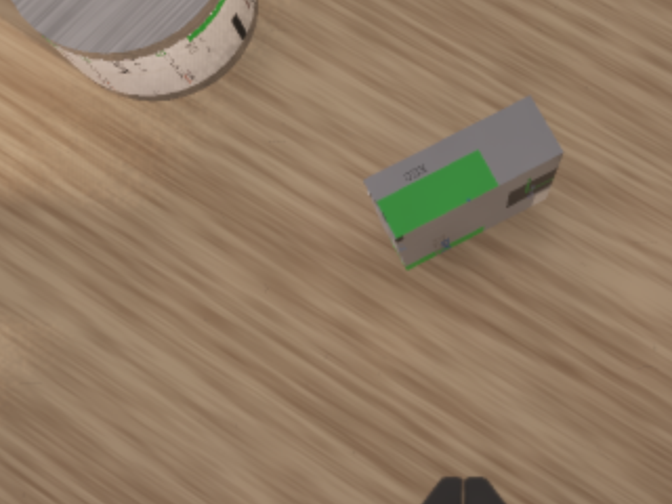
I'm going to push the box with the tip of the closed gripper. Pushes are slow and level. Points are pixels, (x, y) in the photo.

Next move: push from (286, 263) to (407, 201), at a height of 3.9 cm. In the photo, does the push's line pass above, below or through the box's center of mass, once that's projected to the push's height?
Through it

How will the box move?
It slides along with almost no turn.
